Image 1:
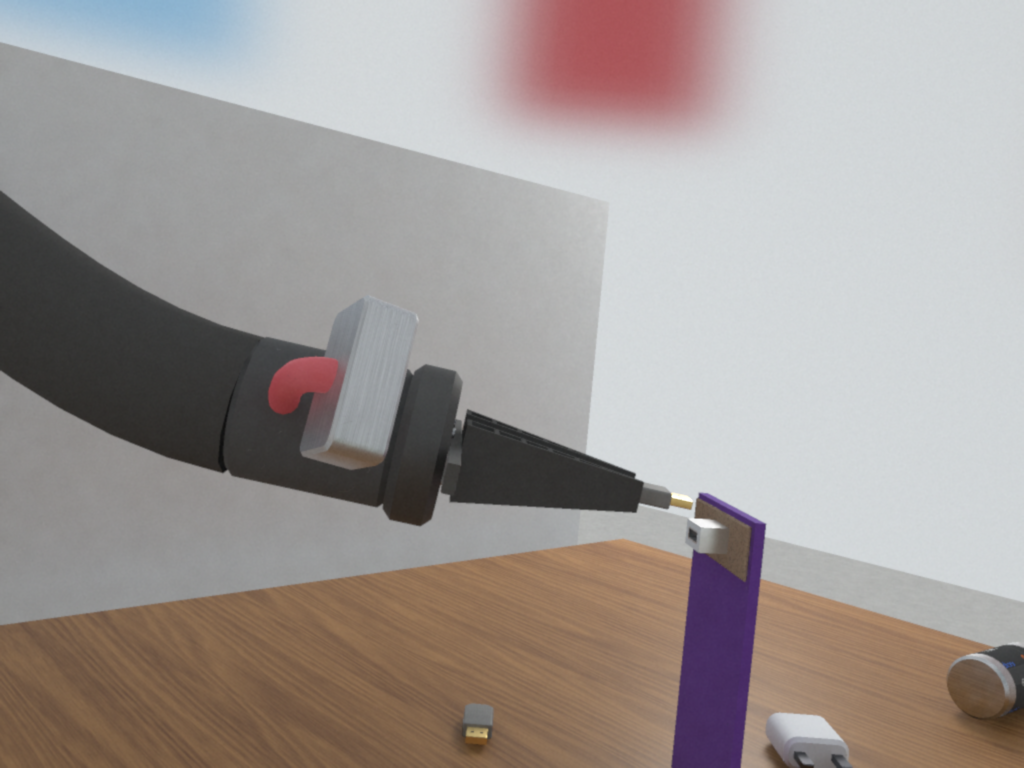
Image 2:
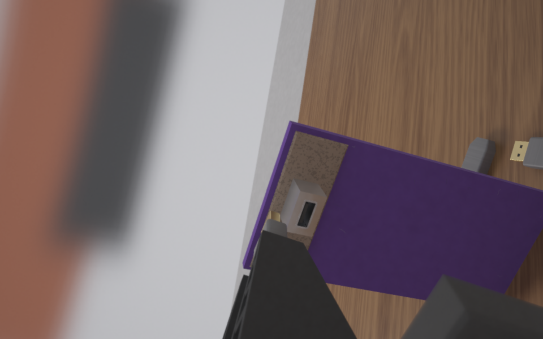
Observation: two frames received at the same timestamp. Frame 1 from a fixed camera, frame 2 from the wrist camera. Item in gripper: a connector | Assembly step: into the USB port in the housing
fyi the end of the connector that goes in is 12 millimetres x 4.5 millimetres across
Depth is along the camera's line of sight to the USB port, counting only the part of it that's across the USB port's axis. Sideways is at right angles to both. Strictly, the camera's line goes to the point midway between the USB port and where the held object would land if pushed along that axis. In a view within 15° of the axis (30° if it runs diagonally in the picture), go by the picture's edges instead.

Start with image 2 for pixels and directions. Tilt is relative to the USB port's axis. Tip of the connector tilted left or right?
Right

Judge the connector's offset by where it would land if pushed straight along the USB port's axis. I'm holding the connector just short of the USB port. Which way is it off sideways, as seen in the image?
Left.
